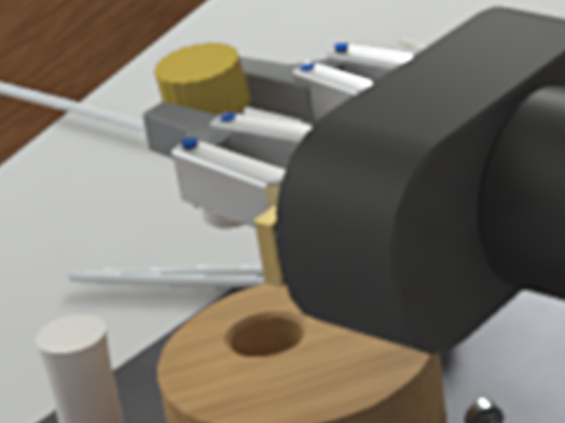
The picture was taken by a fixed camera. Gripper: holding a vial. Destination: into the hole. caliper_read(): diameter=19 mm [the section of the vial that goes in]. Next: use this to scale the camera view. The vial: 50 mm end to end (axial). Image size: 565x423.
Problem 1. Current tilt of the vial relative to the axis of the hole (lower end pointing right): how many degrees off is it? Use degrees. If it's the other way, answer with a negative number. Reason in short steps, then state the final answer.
Lower end at [235, 212]
30 mm back along its center line: [212, 123]
If it were straight, that would be at [219, 121]
The difference has a component of 7.1 px left
At about 3.63 px/mm, that's 7.1 / 3.63 = 2.0 mm
Its tail end leans asin(2.0 / 30) = 4° that way, so its lower end points right
Answer: +4
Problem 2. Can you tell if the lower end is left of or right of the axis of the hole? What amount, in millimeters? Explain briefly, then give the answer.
Lower end at [235, 212], hole at [266, 333]
Gap along the axis ≈ 39.3 mm
Pushed straight in, it lands at [256, 326]
Its miss has a component of 8.4 px left
Scale that way ≈ 3.45 px/mm
Offset = 8.4 / 3.45 = 2.4 mm
Answer: left, 2.4 mm
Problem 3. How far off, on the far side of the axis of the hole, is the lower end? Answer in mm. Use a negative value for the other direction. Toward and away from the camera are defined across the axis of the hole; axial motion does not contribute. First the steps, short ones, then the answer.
Lower end at [235, 212], hole at [266, 333]
Gap along the axis ≈ 39.3 mm
Pushed straight in, it lands at [256, 326]
Its miss has a component of 9.2 px away from the camera
Scale that way ≈ 1.77 px/mm
Offset = 9.2 / 1.77 = 5.2 mm
Answer: +5.2
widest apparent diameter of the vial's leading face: 60 px
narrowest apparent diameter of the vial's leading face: 29 px
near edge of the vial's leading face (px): [238, 227]
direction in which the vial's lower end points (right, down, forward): [0.11, 0.86, 0.50]
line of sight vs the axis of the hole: 58 deg
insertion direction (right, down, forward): [0.06, 0.88, 0.47]
